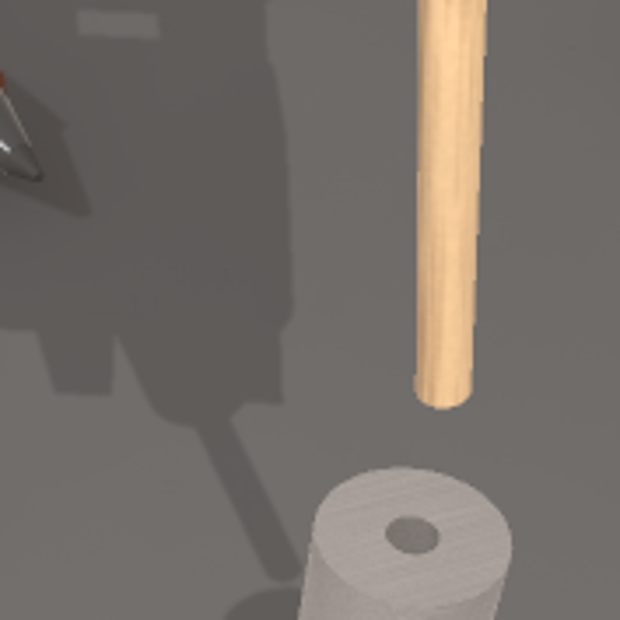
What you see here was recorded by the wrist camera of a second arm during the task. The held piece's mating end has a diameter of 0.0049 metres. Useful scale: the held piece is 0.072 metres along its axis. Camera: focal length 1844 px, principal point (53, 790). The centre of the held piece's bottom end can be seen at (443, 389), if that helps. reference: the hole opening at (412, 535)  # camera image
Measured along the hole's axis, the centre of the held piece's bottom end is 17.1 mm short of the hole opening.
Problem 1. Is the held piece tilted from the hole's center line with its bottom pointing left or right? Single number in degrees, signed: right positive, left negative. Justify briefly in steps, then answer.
Bottom at (443, 389)
30 mm back along its center line: (450, 88)
If it were straight, that would be at (511, 83)
The difference has a component of 58.1 px left
At about 13.17 px/mm, that's 58.1 / 13.17 = 4.4 mm
Its back end leans asin(4.4 / 30) = 8° that way, so its bottom points right
Final answer: 8
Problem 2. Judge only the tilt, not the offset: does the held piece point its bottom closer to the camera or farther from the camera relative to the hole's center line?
farther
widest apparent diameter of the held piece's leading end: 55 px
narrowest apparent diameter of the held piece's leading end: 36 px
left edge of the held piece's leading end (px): (416, 387)
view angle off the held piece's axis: 49 deg
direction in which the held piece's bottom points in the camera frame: [0.15, 0.60, 0.79]
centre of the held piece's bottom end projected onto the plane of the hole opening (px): (412, 527)
